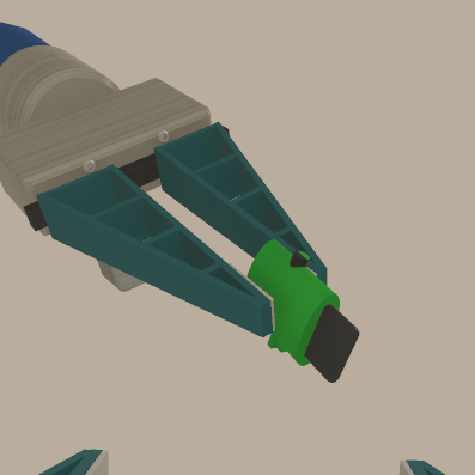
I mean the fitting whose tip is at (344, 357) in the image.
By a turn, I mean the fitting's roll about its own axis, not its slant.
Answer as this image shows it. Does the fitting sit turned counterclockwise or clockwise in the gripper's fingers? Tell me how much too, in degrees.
Clockwise, 25 degrees
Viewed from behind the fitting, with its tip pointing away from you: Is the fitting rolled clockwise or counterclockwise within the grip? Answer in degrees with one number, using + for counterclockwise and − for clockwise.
25
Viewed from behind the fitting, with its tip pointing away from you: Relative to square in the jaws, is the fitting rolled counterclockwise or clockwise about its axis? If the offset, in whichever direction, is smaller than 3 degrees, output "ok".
Counterclockwise
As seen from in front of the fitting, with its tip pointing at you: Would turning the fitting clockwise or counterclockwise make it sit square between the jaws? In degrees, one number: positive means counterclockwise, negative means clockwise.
25
